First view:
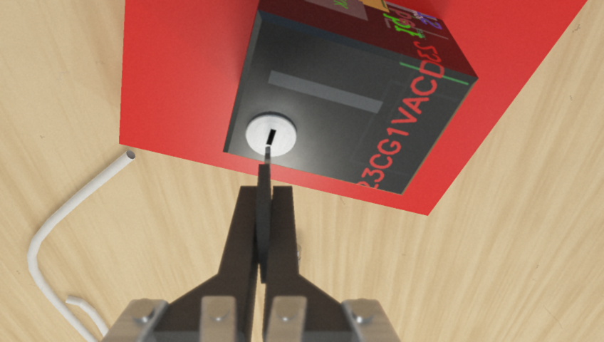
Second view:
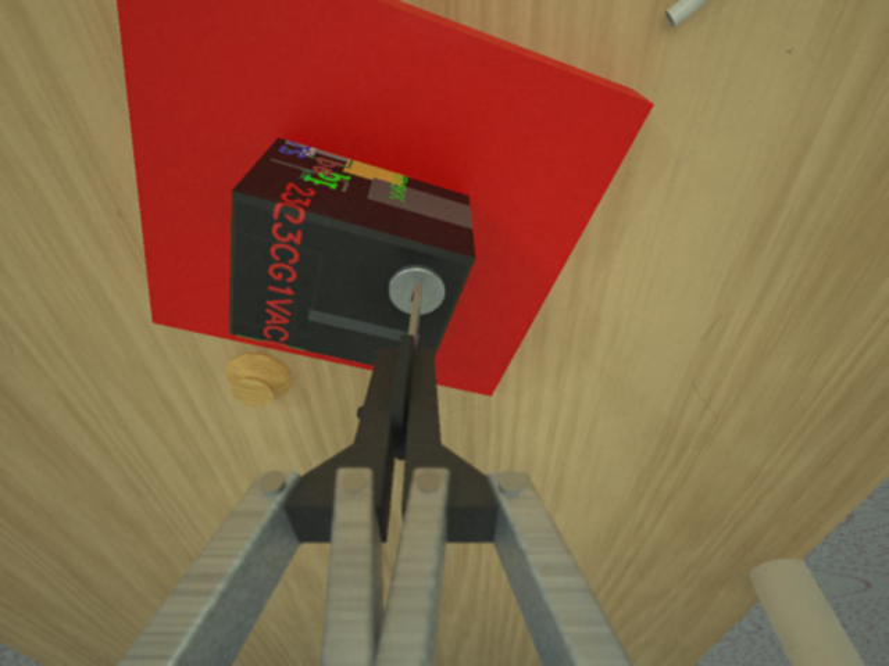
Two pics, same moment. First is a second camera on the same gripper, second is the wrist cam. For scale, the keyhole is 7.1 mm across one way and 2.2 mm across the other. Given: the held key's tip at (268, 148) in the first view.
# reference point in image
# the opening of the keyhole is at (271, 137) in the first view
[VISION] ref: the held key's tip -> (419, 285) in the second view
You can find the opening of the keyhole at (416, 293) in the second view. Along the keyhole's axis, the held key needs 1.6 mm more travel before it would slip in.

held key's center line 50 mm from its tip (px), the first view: (264, 245)
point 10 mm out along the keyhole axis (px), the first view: (269, 155)
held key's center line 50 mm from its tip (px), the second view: (401, 430)
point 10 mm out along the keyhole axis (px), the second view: (415, 312)
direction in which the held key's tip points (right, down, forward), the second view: [0.05, -0.75, 0.65]
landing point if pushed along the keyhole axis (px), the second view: (419, 283)
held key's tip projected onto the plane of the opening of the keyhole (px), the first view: (268, 146)
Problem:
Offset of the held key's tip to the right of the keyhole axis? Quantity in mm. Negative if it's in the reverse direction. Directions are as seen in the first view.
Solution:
-0.6
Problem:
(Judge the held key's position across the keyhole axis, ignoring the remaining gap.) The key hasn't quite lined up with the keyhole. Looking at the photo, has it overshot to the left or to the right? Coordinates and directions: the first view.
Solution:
It has overshot to the left.
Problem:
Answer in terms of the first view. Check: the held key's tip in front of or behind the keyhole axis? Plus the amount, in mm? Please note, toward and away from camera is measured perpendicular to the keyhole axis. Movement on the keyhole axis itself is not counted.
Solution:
behind, 3.9 mm
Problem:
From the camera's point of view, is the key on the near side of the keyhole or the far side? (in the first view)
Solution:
The far side.
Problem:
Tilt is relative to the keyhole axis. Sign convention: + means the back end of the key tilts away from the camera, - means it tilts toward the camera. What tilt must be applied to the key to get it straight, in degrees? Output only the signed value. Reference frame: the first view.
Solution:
+10
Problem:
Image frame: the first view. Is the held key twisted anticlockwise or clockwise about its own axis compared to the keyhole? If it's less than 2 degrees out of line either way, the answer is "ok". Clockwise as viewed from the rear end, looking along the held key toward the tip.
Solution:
anticlockwise
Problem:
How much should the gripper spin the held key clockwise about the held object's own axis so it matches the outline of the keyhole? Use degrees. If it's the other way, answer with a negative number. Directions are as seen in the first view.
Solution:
+18
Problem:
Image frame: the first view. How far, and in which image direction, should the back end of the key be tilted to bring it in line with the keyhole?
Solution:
2° to the left
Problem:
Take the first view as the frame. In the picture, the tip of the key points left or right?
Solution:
left
